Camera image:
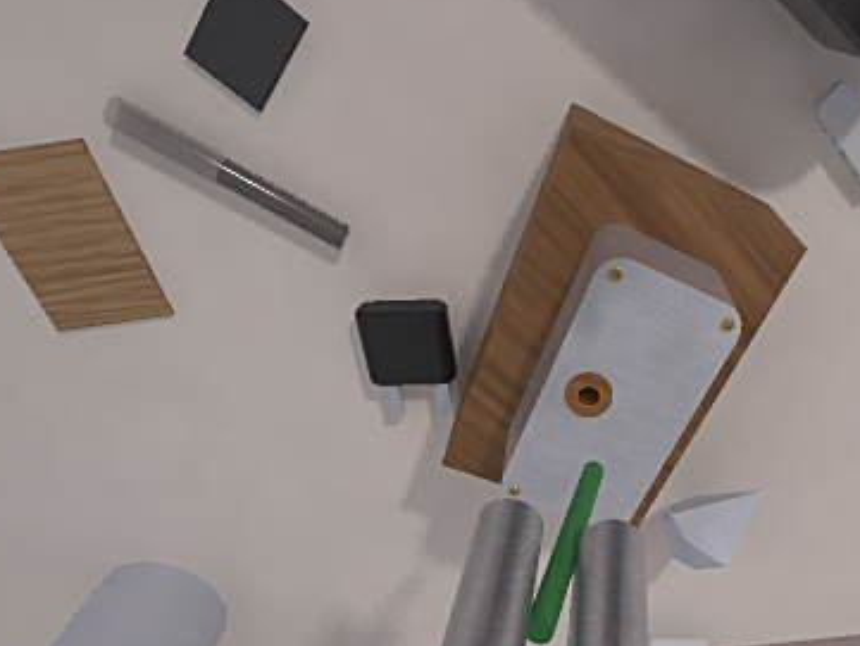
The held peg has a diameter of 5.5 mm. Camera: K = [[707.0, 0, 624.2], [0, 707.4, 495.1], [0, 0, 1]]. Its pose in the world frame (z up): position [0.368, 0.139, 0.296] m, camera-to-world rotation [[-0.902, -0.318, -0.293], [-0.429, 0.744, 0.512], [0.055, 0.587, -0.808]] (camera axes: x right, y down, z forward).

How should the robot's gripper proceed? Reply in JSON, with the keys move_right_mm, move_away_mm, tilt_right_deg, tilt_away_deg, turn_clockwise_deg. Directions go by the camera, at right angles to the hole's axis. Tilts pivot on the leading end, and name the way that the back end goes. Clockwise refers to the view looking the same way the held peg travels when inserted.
{"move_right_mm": -0.7, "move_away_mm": 2.4, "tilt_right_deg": 9, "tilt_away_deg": 9, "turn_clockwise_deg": 0}

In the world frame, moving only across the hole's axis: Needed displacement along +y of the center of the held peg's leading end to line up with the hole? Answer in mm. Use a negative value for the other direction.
+2.5

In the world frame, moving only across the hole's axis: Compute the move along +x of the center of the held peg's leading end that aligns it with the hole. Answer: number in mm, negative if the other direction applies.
-0.5

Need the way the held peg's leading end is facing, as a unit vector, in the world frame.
[-0.21, 0.07, -0.97]

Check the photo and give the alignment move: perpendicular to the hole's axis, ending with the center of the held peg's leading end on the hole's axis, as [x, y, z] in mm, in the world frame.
[-0.5, 2.5, 0.0]

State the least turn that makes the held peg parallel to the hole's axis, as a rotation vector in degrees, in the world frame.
[-4, -12, 0]

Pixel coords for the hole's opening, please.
[588, 396]

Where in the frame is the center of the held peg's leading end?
[593, 470]

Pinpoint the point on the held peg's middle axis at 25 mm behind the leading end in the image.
[578, 515]

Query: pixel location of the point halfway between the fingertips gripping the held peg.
[559, 546]

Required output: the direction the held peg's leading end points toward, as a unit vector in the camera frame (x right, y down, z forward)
[0.10, -0.45, 0.89]

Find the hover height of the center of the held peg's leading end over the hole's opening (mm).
45.7

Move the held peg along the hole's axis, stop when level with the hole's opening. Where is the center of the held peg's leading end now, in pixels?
[590, 389]
